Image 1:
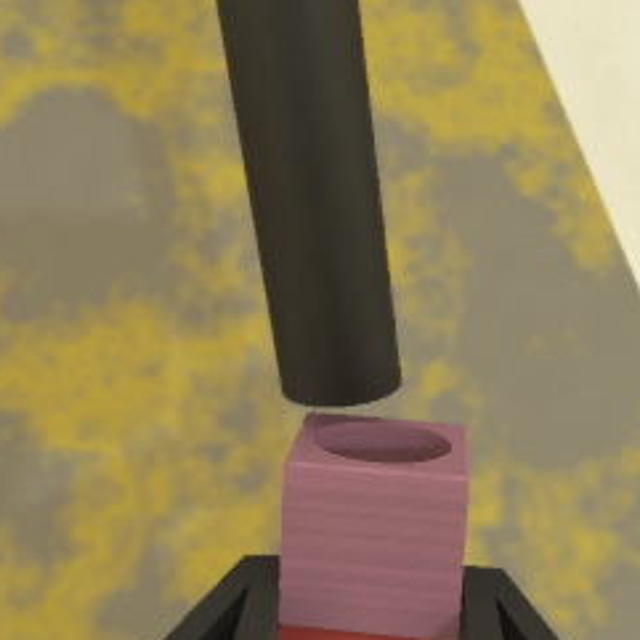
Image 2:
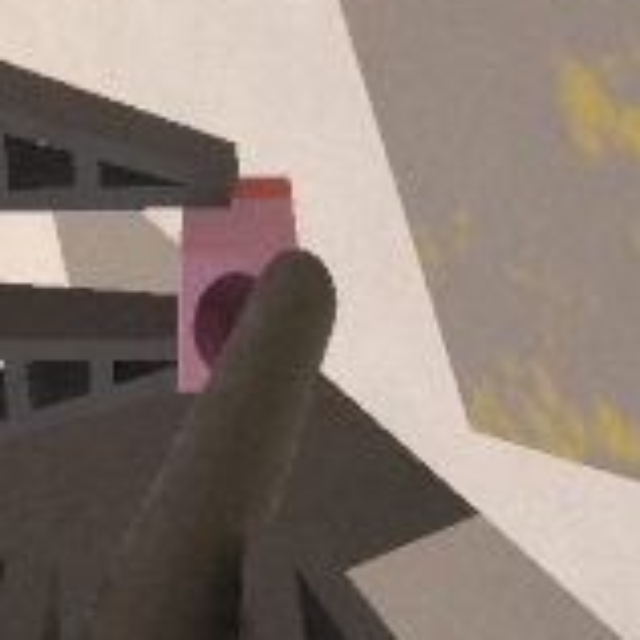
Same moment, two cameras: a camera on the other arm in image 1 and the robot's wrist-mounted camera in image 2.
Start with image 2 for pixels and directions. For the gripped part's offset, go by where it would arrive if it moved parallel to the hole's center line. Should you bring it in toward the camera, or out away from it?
Out away from it
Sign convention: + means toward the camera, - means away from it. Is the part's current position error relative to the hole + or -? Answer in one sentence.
The error is +.
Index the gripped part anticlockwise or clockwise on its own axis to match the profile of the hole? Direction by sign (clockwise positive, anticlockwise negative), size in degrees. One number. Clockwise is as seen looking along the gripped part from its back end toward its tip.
-0.8
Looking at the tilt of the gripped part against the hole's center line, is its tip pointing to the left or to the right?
right
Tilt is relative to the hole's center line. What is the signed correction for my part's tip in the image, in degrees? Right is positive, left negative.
-10.3°
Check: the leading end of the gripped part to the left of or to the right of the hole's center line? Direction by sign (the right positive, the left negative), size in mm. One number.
7.4
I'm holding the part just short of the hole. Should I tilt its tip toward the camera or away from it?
Toward the camera.
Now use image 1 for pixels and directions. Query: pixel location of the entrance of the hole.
[381, 441]
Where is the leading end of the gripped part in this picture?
[341, 385]
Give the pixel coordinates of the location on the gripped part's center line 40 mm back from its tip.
[293, 44]
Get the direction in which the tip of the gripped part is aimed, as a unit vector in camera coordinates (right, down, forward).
[0.11, 0.93, 0.35]
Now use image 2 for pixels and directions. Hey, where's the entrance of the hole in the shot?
[237, 327]
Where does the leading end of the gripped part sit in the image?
[295, 304]
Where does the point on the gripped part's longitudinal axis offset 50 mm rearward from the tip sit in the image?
[217, 499]
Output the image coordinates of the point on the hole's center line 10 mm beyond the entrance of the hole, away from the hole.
[238, 369]
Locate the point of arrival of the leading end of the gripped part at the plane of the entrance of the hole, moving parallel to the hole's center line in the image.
[293, 290]
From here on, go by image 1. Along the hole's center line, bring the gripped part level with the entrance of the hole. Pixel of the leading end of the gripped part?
[340, 415]
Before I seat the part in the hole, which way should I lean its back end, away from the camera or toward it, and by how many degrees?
Away from the camera, by 10.5 degrees.
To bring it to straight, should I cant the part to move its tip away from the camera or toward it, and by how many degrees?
Tip toward the camera, 10.5°
